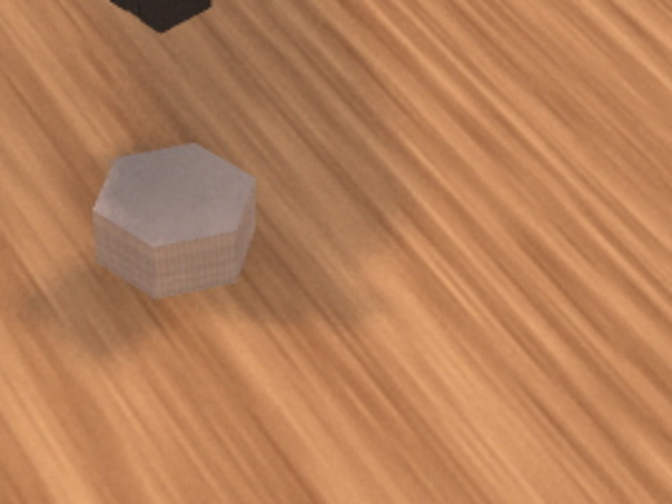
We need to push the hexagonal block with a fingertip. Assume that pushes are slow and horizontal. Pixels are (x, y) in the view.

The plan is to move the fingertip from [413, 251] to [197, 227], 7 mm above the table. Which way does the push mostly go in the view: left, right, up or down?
left

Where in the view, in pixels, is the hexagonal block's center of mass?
[175, 219]

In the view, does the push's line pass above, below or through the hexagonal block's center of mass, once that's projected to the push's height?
Through it

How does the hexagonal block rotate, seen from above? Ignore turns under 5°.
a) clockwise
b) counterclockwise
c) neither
c
